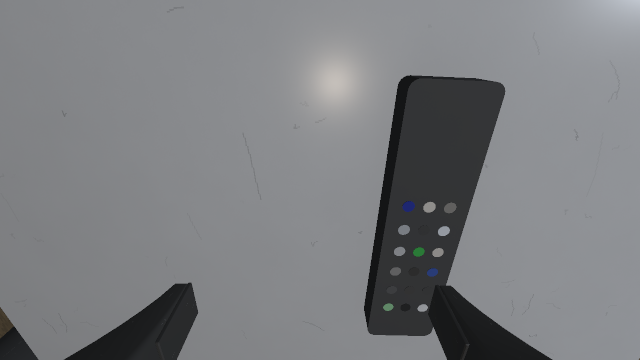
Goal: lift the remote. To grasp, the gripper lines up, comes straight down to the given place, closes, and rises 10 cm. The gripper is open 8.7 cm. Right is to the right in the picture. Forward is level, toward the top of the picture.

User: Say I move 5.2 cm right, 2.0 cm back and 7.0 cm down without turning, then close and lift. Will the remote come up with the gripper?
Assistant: Yes

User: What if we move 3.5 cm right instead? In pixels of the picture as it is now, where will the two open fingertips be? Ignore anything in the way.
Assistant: [291, 296] and [525, 298]

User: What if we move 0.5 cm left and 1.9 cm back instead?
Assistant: [191, 332] and [410, 333]

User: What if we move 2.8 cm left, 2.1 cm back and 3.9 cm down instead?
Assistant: [178, 268] and [344, 269]

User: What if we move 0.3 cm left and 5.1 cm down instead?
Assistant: [228, 220] and [390, 222]

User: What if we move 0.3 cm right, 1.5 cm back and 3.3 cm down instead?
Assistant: [233, 266] and [408, 268]

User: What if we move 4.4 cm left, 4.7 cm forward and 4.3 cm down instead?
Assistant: [113, 140] and [314, 143]

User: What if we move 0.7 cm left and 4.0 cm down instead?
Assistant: [212, 233] and [387, 235]
